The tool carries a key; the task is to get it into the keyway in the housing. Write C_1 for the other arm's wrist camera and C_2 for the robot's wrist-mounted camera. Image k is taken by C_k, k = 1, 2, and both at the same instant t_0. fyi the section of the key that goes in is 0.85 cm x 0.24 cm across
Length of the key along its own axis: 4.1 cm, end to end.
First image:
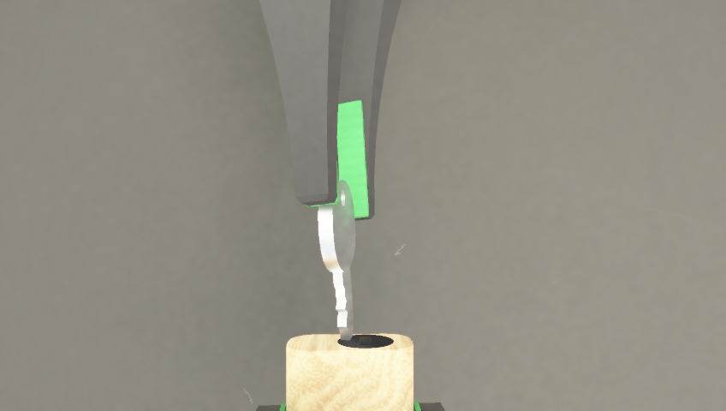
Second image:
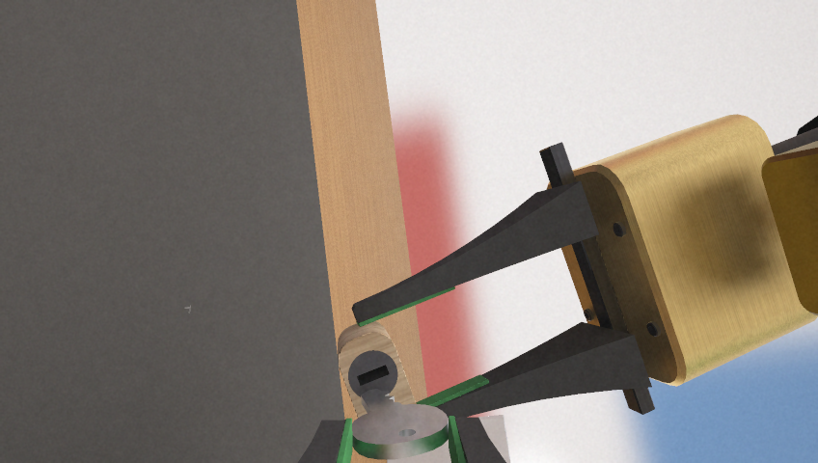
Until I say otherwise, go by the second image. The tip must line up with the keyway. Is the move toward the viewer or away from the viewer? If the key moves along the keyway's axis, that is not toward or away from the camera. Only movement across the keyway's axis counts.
toward

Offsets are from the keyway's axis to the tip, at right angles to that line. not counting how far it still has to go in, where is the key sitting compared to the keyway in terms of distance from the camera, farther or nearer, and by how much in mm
farther, 5.0 mm

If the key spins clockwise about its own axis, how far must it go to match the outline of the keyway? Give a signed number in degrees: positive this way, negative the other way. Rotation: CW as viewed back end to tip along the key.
-13

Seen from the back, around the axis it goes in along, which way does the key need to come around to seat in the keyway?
Counterclockwise

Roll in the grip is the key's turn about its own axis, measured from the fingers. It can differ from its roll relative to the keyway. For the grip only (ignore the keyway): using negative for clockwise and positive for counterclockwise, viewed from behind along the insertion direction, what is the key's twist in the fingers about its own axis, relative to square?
6°

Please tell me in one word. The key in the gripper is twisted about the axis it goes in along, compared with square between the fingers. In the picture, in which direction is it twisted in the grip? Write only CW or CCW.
CCW

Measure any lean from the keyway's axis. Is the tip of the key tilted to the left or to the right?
The tip is tilted to the left.

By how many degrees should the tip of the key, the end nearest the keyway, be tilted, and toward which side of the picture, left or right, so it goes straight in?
8° to the right

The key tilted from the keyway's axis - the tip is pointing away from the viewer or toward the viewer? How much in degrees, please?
3° toward

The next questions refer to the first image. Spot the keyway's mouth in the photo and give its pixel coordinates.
x=365, y=341

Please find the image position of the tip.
x=346, y=338

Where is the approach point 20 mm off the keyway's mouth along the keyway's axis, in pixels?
x=365, y=263

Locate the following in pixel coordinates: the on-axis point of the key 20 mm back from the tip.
x=341, y=262

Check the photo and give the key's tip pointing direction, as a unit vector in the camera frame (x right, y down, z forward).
[0.07, 0.99, 0.10]

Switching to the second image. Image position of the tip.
x=373, y=393

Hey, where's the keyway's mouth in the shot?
x=373, y=375

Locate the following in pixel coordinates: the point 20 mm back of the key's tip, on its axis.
x=390, y=416

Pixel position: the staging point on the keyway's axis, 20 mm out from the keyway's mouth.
x=378, y=394

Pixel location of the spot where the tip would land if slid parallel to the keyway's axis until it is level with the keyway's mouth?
x=373, y=393

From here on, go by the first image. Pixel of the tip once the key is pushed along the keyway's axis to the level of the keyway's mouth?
x=346, y=339
